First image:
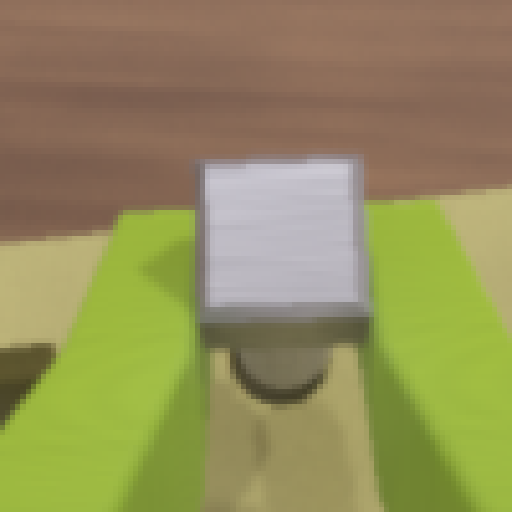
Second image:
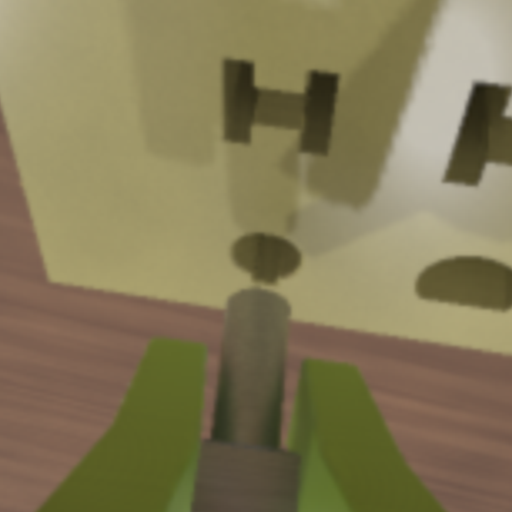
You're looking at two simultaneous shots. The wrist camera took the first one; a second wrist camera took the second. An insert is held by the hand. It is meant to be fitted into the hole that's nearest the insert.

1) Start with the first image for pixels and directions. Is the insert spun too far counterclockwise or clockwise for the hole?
Clockwise
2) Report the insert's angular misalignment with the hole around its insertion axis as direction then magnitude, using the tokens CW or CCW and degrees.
CW 6
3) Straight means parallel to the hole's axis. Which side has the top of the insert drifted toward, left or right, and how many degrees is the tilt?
Left, 5°
